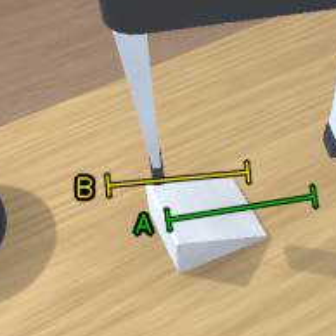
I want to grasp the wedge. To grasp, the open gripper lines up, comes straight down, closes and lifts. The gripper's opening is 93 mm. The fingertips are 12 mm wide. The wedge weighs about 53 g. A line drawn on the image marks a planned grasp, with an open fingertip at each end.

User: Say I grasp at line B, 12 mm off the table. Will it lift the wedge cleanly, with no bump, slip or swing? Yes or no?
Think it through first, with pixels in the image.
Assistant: Open fingertips: (108, 185) and (247, 172)
Way in: clear.
The fingers overlap it by 6 mm from their tips.
They meet a corner or a slope.
That's too steep for friction to hold.
Answer: No
